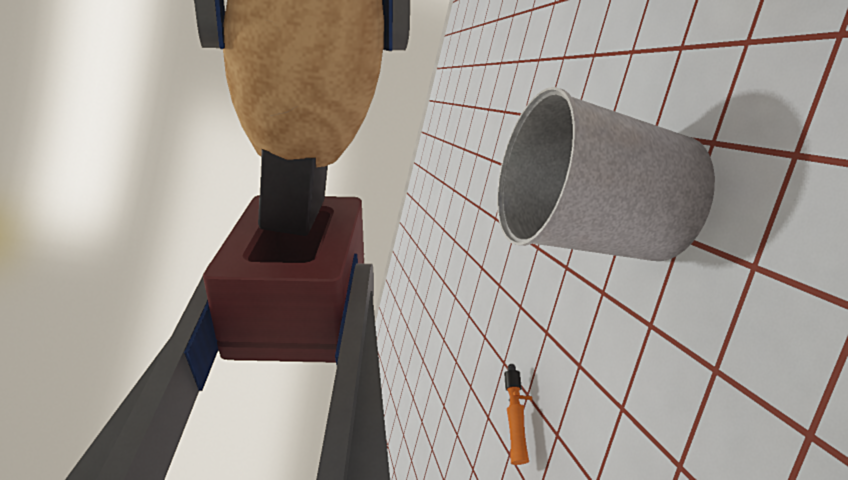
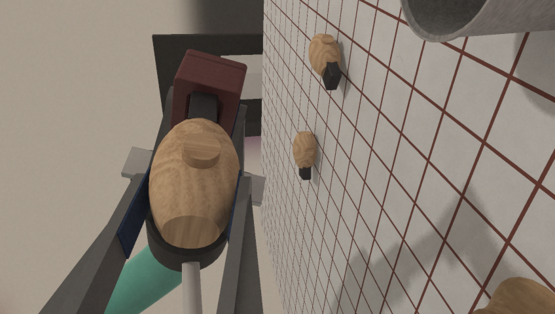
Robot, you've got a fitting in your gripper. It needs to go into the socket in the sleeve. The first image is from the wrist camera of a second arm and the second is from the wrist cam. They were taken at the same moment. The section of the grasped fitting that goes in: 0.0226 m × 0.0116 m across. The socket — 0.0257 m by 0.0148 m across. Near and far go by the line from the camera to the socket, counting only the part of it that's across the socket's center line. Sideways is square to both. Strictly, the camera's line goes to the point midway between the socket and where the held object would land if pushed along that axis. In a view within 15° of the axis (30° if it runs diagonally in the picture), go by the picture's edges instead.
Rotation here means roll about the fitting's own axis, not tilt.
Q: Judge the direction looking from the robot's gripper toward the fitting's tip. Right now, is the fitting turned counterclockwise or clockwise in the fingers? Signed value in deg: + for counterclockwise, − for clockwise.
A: -15

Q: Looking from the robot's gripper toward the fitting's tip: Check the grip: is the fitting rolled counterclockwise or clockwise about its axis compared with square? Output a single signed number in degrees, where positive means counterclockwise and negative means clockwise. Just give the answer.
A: -15

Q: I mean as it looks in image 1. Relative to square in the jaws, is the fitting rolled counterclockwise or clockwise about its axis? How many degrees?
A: 15° clockwise

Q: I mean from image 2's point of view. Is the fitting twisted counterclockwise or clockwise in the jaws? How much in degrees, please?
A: 15° clockwise
